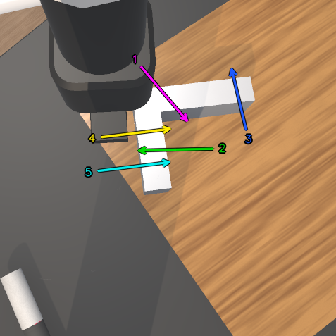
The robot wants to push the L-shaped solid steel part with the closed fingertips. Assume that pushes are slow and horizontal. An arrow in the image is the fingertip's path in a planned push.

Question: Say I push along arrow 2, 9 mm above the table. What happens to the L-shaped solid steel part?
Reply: It slides, and turns clockwise by about 15° (seen from above).
